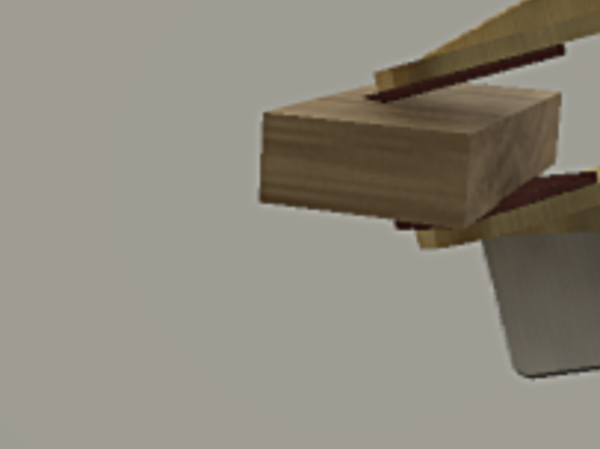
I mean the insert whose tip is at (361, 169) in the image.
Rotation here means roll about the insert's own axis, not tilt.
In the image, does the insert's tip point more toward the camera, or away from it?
Toward
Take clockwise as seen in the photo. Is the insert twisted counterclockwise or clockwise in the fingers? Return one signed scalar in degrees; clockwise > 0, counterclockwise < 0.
19
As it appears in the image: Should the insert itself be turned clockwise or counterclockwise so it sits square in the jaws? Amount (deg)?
19° counterclockwise
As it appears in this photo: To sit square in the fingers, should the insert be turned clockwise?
No
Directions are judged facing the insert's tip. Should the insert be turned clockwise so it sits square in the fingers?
No
